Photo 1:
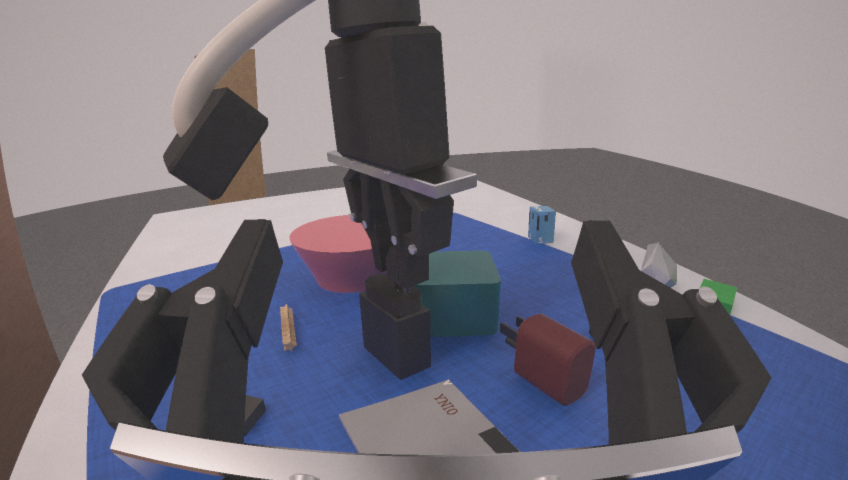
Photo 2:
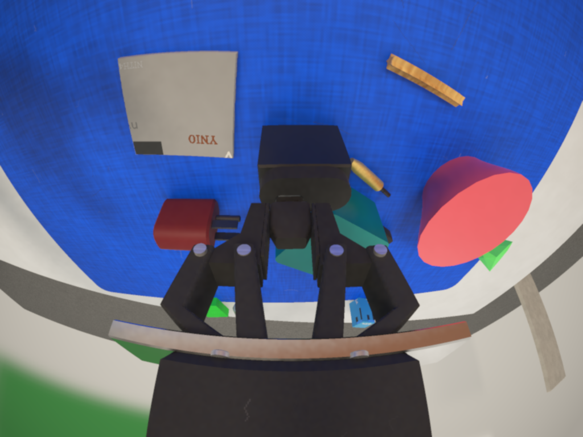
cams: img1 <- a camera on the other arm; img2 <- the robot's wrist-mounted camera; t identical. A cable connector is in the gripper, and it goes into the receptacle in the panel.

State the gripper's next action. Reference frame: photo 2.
It's lined up and straight, so guide it straight in.
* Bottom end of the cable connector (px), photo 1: (402, 290)
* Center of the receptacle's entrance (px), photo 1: (402, 290)
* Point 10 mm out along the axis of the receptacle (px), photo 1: (401, 273)
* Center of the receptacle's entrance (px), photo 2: (289, 199)
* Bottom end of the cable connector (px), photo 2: (289, 199)
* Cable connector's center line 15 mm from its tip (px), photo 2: (290, 225)
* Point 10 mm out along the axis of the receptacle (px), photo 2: (289, 216)
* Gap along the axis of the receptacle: 0 mm
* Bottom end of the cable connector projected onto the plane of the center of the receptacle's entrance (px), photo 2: (289, 199)
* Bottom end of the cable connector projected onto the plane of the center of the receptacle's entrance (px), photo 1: (402, 290)

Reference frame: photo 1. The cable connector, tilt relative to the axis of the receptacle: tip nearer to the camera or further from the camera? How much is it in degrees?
0°
